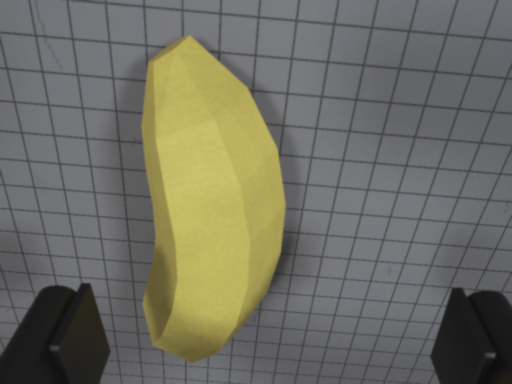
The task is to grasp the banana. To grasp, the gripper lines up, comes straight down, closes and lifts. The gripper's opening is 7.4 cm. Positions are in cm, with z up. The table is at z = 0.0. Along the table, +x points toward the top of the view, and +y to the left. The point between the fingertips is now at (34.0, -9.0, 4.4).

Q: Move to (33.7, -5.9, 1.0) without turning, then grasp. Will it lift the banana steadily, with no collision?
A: Yes

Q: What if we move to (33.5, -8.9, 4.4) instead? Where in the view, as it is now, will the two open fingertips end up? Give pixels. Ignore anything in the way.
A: (105, 335) and (432, 340)

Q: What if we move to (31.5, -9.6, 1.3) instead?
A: (169, 295) and (408, 298)

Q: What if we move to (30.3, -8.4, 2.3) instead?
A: (128, 346) and (369, 350)

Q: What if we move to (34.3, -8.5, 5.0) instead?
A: (66, 330) and (428, 336)
